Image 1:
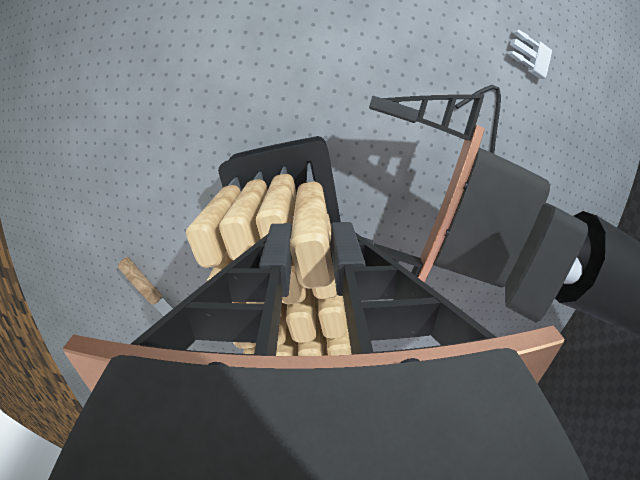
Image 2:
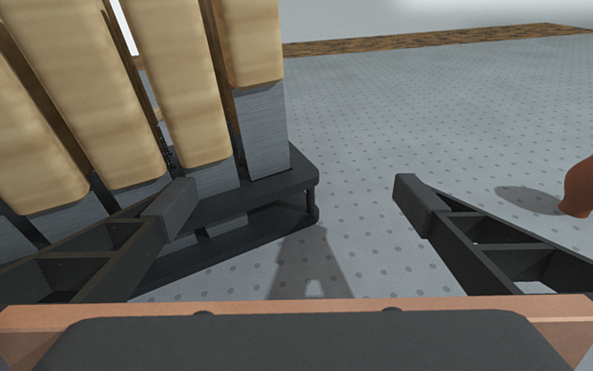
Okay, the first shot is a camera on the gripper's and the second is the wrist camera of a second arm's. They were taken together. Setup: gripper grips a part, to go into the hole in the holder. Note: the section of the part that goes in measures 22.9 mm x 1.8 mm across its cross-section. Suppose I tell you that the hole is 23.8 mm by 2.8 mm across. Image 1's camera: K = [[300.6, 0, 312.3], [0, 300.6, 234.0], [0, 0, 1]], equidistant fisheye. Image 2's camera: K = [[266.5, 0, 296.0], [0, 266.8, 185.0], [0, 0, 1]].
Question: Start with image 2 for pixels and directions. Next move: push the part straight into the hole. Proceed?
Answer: Yes. It's lined up and straight, so guide it straight in.
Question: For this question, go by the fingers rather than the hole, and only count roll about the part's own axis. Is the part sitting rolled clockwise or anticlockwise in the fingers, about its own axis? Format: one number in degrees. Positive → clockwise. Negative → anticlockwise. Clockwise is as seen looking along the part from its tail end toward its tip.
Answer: -10
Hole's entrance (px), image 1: (312, 177)
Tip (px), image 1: (312, 178)
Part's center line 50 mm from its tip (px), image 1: (312, 202)
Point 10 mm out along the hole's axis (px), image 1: (312, 181)
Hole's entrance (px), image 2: (271, 174)
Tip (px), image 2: (270, 174)
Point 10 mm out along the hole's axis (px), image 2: (268, 158)
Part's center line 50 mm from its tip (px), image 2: (256, 77)
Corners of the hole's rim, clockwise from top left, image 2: (249, 179), (290, 166), (292, 169), (250, 182)
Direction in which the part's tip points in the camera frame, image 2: [0.06, 0.79, 0.61]
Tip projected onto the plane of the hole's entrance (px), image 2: (270, 174)
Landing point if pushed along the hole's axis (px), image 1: (312, 178)
